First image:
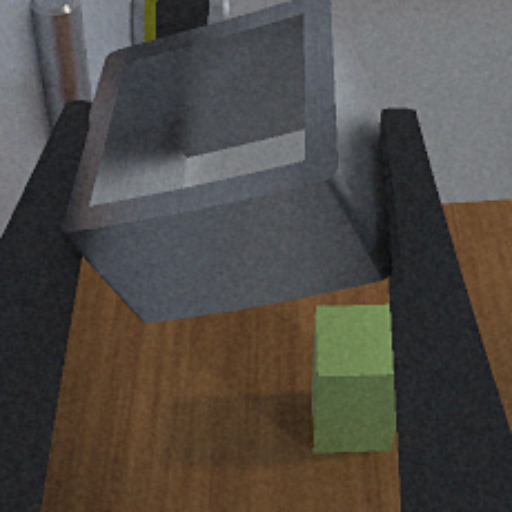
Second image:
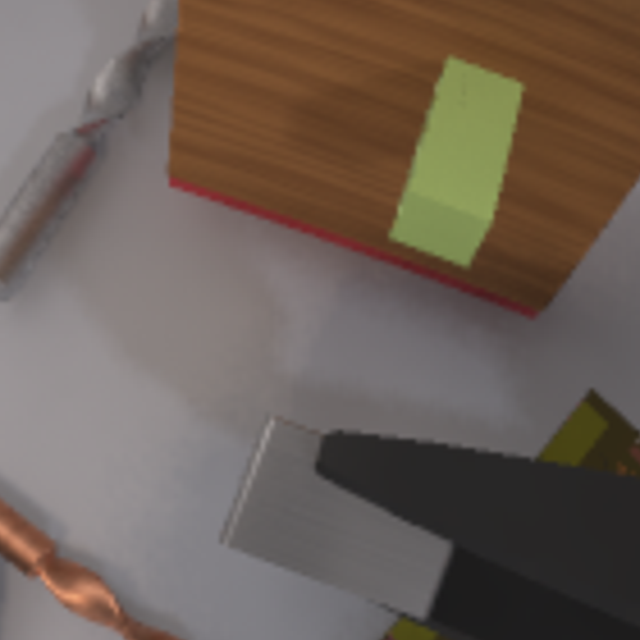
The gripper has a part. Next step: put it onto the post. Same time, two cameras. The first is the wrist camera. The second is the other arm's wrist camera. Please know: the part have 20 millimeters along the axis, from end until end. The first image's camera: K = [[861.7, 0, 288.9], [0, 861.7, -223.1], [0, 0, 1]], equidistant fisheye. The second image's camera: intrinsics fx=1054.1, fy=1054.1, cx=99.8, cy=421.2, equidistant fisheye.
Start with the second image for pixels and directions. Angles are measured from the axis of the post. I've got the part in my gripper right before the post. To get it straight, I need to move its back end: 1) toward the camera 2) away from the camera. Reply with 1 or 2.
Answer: 1

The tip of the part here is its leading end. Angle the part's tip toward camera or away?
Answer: away

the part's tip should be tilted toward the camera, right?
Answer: no

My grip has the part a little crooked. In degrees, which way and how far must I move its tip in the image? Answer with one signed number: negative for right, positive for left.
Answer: 2.1°

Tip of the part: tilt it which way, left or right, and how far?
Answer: 2.1° to the left

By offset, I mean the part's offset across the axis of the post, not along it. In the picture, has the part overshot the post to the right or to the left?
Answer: It has overshot to the left.

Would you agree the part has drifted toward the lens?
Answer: No

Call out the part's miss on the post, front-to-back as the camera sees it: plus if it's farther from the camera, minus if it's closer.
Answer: +15 mm

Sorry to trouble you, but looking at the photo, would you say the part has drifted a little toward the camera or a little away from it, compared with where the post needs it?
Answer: away
